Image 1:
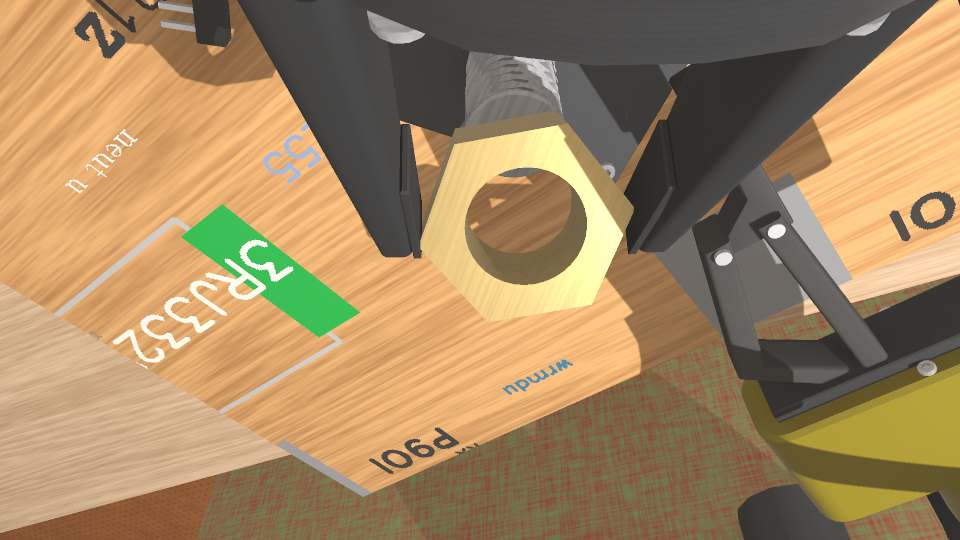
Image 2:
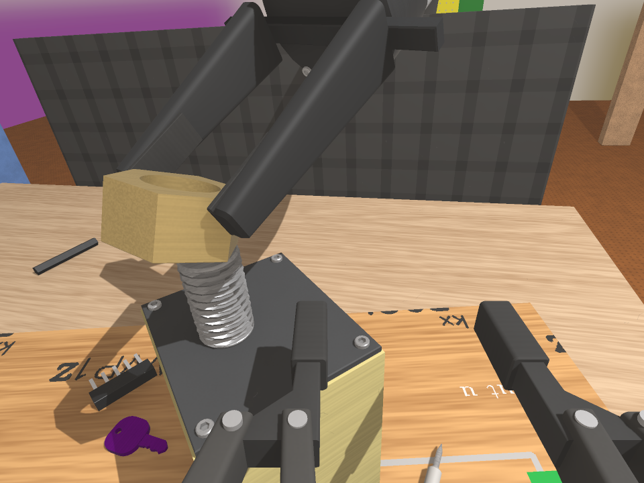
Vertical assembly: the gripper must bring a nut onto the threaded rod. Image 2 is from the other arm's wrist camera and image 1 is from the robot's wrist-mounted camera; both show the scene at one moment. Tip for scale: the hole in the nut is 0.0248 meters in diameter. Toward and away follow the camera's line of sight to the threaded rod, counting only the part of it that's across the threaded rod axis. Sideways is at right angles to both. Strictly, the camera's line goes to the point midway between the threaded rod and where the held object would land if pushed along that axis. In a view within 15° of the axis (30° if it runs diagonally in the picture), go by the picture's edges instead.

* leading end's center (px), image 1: [517, 202]
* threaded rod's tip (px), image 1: [514, 137]
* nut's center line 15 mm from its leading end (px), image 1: [523, 220]
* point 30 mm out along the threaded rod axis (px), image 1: [519, 217]
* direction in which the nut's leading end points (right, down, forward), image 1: [-0.02, -0.33, 0.94]
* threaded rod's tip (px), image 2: [207, 251]
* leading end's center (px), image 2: [176, 242]
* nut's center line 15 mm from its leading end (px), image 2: [180, 199]
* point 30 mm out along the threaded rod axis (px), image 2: [187, 176]
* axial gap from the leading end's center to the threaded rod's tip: 10 mm
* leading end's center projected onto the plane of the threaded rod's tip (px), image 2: [183, 267]
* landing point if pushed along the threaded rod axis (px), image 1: [516, 177]
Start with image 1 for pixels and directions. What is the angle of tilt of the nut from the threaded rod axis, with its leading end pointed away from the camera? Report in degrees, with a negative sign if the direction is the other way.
22
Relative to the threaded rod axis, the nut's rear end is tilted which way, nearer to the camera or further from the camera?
nearer
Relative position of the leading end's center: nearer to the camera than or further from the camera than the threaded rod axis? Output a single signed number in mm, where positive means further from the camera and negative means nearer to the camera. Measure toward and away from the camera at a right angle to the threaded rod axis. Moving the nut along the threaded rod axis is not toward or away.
11
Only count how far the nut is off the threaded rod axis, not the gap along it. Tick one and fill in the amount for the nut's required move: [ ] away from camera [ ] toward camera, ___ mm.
Toward camera, 11 mm
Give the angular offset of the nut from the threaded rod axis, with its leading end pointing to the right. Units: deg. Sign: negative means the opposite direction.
-4
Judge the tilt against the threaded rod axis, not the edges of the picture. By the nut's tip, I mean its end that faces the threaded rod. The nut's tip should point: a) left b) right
b
